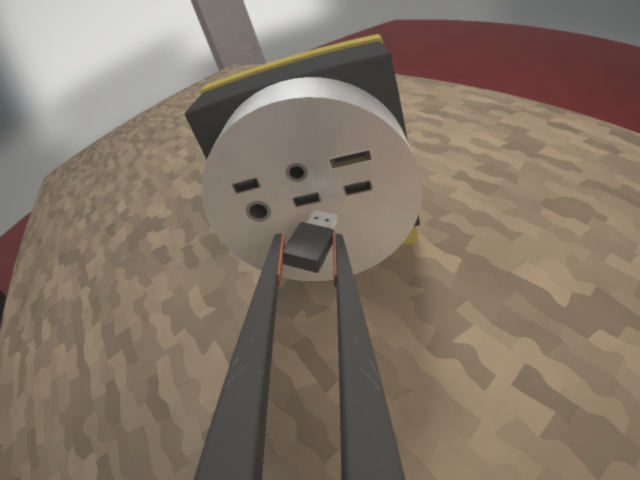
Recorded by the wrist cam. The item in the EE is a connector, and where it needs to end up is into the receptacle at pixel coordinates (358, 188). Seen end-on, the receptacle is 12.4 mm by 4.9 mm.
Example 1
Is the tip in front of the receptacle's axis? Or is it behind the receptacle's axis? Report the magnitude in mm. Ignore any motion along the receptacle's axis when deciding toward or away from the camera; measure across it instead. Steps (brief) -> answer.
Tip at (325, 215), receptacle at (358, 188)
Gap along the axis ≈ 8.8 mm
Pushed straight in, it lands at (325, 205)
Its miss has a component of 14.7 px away from the viewer
Scale that way ≈ 1.68 px/mm
Offset = 14.7 / 1.68 = 8.8 mm
So: 8.8 mm behind

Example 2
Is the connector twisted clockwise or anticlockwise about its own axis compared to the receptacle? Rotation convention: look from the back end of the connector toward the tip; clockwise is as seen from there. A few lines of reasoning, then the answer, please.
Across its tip, its midline runs from (313, 213) to (337, 218)
Matched to the receptacle, that would run from (314, 216) to (337, 215)
So it's rolled about 16° clockwise
So: Clockwise

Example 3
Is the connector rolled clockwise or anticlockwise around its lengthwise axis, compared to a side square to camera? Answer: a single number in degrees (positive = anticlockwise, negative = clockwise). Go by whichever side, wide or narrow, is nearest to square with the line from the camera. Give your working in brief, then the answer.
Across its tip, its midline runs from (313, 213) to (337, 218)
Square to the camera, that would run from (314, 209) to (336, 221)
So it's rolled about 21° anticlockwise
So: 21

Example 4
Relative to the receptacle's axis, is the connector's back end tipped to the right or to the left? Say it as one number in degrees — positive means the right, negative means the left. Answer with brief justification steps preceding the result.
Tip at (325, 215)
30 mm back along its center line: (303, 257)
If it were straight, that would be at (326, 258)
The difference has a component of 23.1 px to the left
At about 2.36 px/mm, that's 23.1 / 2.36 = 9.8 mm
Its back end leans asin(9.8 / 30) = 19° that way, so its tip points to the right
So: -19
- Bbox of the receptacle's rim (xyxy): [344, 181, 371, 194]
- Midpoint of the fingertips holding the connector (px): (308, 238)
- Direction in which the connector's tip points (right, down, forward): [0.33, -0.64, 0.70]
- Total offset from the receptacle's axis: 18.9 mm
